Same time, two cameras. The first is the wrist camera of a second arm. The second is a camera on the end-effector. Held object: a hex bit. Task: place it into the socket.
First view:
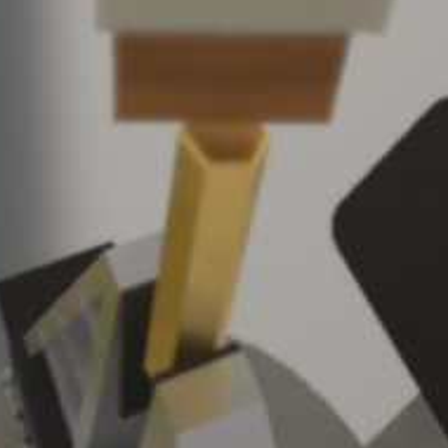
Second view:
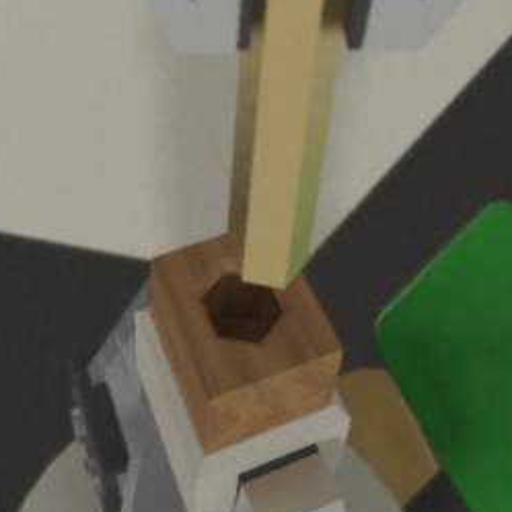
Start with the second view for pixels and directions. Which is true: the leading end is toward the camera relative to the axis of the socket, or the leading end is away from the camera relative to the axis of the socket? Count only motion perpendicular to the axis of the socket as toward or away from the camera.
Toward
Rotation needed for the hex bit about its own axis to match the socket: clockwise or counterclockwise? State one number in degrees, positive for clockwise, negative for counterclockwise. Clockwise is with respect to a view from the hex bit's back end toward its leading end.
-1
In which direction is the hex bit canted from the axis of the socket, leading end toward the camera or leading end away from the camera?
Toward
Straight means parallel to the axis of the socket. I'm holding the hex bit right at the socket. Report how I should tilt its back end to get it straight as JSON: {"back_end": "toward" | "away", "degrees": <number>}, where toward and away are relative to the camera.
{"back_end": "toward", "degrees": 2}
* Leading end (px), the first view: (225, 132)
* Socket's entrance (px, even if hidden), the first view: (212, 45)
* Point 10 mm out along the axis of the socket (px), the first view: (202, 124)
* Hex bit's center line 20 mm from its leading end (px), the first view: (200, 266)
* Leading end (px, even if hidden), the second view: (266, 256)
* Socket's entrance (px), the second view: (242, 301)
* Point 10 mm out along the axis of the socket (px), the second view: (247, 240)
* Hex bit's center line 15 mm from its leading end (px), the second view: (278, 145)
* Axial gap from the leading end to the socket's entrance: 9 mm
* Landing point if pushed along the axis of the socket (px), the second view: (260, 312)
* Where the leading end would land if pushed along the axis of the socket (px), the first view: (236, 57)
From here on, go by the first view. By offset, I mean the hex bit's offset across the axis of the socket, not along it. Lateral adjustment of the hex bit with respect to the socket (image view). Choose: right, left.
Left
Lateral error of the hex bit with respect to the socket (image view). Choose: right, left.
Right
